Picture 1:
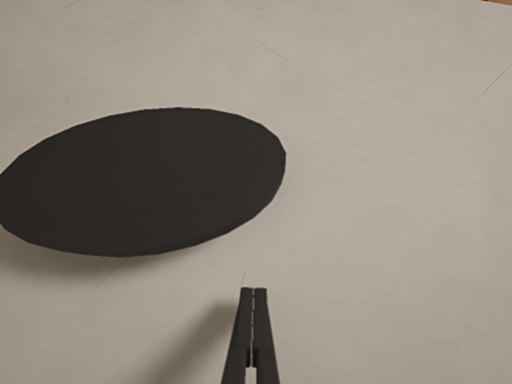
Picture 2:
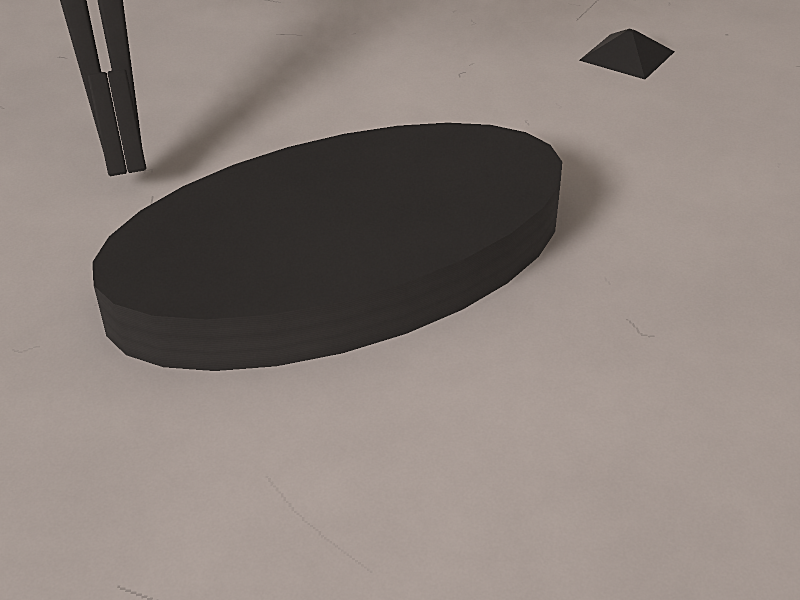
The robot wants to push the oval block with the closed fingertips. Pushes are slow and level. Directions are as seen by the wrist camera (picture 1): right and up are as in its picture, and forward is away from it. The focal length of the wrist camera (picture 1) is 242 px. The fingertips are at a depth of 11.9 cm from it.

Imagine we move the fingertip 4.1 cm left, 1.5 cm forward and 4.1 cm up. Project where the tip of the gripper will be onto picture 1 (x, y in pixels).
[178, 210]

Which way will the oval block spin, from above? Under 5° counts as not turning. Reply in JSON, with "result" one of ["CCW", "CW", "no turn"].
{"result": "no turn"}
